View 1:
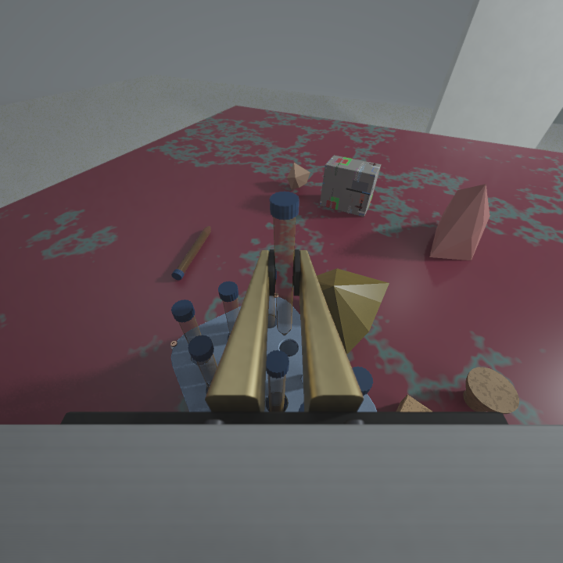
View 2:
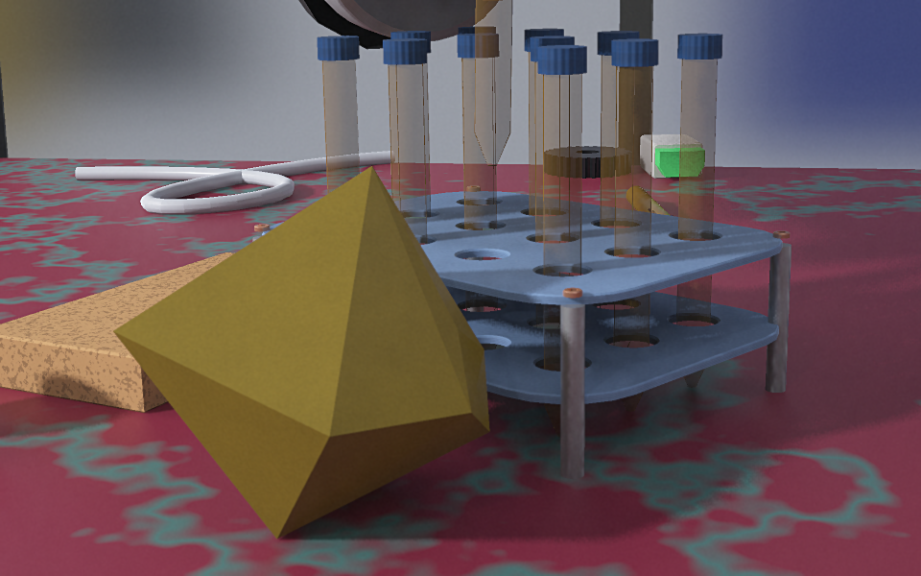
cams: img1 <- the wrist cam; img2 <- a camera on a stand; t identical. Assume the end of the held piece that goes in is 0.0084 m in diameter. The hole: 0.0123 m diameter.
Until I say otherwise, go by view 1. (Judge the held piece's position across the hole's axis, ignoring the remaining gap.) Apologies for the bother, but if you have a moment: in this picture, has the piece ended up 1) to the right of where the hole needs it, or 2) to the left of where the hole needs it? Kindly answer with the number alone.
2
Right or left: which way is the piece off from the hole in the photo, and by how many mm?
Left, 3.1 mm
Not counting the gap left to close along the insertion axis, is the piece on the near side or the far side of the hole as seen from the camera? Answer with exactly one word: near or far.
near
